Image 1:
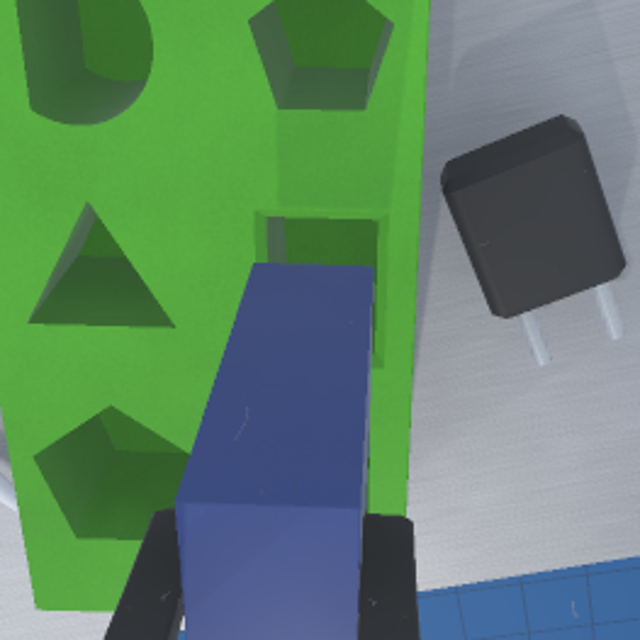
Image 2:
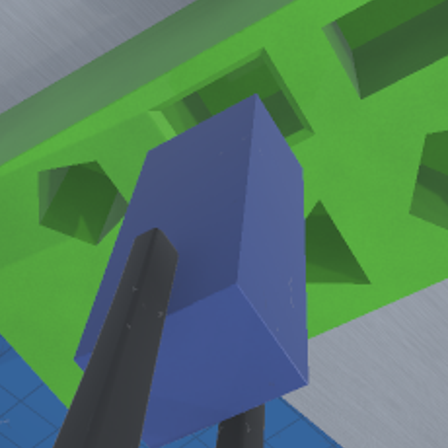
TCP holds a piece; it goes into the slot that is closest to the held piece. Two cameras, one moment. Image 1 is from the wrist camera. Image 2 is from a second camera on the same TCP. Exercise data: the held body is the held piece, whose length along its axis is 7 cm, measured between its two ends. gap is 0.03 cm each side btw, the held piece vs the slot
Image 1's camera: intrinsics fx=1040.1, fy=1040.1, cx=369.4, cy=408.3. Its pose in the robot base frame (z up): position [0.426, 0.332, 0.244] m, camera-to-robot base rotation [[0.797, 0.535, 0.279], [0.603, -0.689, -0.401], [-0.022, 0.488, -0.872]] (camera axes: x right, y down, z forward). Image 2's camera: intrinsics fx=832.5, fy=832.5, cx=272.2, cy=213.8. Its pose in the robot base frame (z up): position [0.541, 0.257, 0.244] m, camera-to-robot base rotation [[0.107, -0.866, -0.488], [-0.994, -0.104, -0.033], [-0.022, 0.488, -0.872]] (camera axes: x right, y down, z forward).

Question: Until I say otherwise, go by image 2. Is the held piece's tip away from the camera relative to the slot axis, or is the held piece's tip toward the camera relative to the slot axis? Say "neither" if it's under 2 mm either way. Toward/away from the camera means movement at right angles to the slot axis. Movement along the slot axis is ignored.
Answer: neither
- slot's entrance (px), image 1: (321, 292)
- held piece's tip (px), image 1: (314, 337)
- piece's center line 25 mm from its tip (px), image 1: (302, 408)
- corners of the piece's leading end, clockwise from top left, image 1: (253, 262), (373, 265), (370, 407), (258, 404)
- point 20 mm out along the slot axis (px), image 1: (314, 337)
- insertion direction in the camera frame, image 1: [0.02, -0.49, 0.87]
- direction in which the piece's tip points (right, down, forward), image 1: [0.02, -0.49, 0.87]
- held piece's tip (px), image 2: (225, 159)
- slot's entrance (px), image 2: (232, 122)
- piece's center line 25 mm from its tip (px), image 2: (216, 216)
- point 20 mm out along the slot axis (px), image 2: (226, 159)
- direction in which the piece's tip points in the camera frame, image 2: [0.02, -0.49, 0.87]
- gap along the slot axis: 20.3 mm
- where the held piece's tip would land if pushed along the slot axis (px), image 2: (231, 122)
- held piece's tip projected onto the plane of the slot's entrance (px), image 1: (321, 291)
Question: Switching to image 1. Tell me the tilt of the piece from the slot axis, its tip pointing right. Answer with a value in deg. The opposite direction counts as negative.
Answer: 0
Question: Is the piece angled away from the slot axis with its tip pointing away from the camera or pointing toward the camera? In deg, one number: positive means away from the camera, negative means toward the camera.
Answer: 0
